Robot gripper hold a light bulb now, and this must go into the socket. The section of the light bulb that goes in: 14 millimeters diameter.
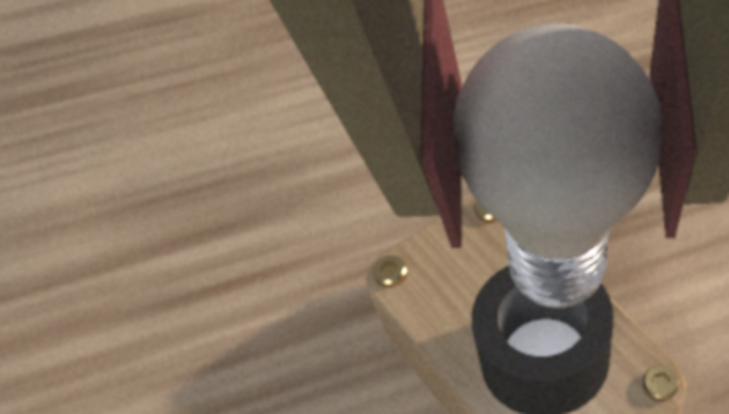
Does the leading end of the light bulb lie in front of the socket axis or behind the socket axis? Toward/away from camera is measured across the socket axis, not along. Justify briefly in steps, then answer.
Leading end at (557, 266), socket at (542, 316)
Gap along the axis ≈ 18.3 mm
Pushed straight in, it lands at (559, 329)
Its miss has a component of 13.7 px toward the viewer
Scale that way ≈ 5.34 px/mm
Offset = 13.7 / 5.34 = 2.6 mm
Answer: in front
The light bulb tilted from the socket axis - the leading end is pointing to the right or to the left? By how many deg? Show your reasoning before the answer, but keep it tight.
Leading end at (557, 266)
30 mm back along its center line: (558, 128)
If it were straight, that would be at (552, 115)
The difference has a component of 5.3 px to the right
At about 9.16 px/mm, that's 5.3 / 9.16 = 0.6 mm
Its upper end leans asin(0.6 / 30) = 1° that way, so its leading end points to the left
Answer: left, 1 degree
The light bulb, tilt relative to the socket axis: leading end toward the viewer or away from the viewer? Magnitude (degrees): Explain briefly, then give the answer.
Leading end at (557, 266)
30 mm back along its center line: (558, 128)
If it were straight, that would be at (552, 115)
The difference has a component of 13.1 px toward the viewer
At about 6.85 px/mm, that's 13.1 / 6.85 = 1.9 mm
Its upper end leans asin(1.9 / 30) = 4° that way, so its leading end points away from the viewer
Answer: away, 4 degrees
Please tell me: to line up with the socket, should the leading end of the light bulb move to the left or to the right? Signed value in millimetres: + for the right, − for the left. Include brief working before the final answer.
Leading end at (557, 266), socket at (542, 316)
Gap along the axis ≈ 18.3 mm
Pushed straight in, it lands at (559, 329)
Its miss has a component of 15.9 px to the right
Scale that way ≈ 6.14 px/mm
Offset = 15.9 / 6.14 = 2.6 mm
Answer: -2.6
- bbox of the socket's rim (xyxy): [497, 278, 587, 355]
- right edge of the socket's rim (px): (587, 314)
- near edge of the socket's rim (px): (544, 355)
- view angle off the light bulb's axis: 30 degrees
